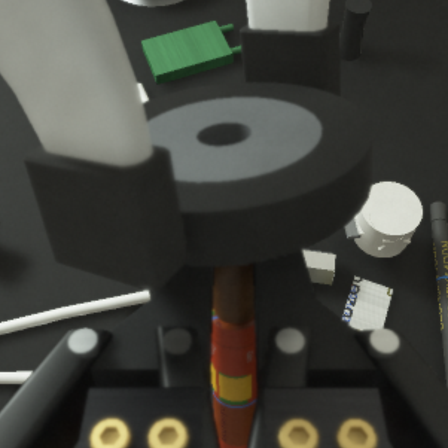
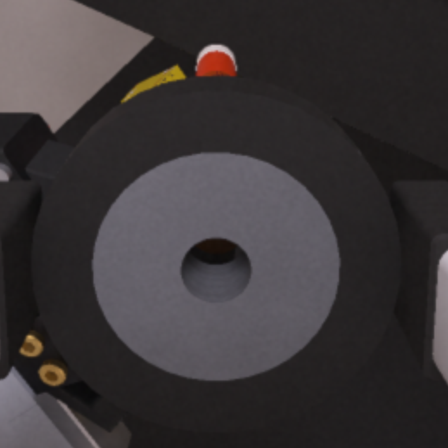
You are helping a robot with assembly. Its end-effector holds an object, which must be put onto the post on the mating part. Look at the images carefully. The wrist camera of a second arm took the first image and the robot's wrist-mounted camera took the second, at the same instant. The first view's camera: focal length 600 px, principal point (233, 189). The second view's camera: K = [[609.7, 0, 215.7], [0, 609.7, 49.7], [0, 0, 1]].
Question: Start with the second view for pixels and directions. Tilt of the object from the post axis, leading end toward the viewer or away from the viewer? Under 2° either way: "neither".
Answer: away
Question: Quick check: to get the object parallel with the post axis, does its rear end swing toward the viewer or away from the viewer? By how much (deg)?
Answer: away, 5°
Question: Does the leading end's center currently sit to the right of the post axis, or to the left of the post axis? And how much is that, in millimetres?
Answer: 0 mm
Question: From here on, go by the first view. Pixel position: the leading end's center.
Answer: (229, 183)
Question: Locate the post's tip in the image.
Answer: (231, 196)
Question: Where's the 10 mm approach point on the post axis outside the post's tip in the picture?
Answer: (230, 151)
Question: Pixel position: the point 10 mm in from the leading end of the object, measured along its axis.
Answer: (224, 137)
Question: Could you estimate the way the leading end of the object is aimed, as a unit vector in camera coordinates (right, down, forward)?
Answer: [0.10, 0.86, 0.50]
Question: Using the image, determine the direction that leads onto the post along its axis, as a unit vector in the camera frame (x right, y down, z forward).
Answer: [0.02, 0.84, 0.54]
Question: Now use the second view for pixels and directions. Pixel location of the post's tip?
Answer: (216, 229)
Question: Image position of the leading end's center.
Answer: (216, 235)
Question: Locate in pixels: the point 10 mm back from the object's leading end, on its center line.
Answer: (216, 268)
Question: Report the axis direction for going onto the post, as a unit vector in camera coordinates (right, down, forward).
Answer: [0.00, -0.26, 0.97]
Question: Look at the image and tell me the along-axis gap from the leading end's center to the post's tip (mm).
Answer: 3 mm
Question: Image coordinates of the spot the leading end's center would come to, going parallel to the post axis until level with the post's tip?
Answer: (216, 226)
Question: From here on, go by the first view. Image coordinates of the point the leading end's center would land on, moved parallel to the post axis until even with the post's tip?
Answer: (230, 195)
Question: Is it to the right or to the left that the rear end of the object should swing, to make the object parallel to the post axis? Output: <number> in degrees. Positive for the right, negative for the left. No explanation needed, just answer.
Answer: 4
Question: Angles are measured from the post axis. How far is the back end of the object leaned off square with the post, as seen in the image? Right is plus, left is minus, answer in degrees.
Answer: -4°
